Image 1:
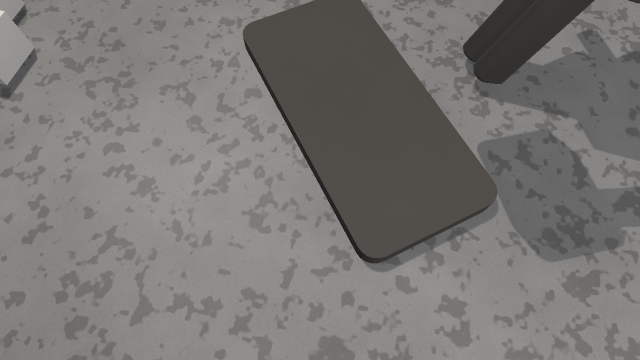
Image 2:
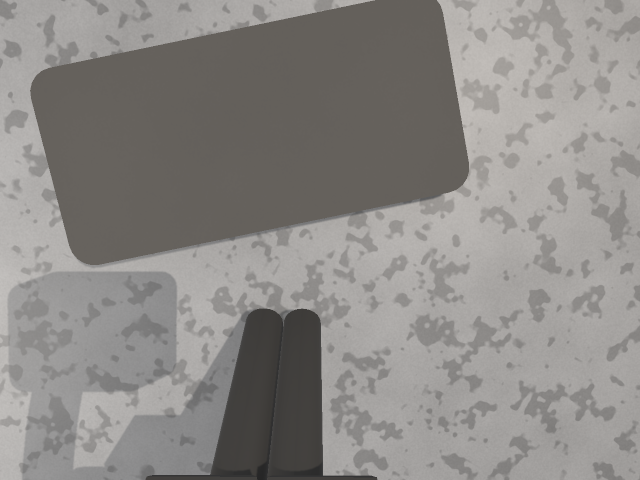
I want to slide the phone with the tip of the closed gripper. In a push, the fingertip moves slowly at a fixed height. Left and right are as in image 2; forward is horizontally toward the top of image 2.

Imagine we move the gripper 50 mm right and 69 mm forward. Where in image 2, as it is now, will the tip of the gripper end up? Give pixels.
(428, 129)

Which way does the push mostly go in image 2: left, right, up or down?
up

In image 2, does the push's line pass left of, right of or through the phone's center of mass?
Right of it

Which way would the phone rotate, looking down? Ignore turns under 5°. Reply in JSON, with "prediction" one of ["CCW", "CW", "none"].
{"prediction": "CCW"}
